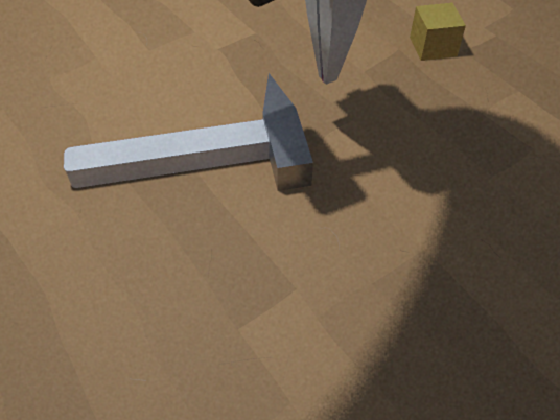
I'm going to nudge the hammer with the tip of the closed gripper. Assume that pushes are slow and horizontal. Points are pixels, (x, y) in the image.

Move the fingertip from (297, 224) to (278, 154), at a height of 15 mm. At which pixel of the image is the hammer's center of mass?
(273, 138)

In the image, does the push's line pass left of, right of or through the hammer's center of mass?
Through it

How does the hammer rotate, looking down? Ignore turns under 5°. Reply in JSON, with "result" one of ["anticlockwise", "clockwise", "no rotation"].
{"result": "no rotation"}
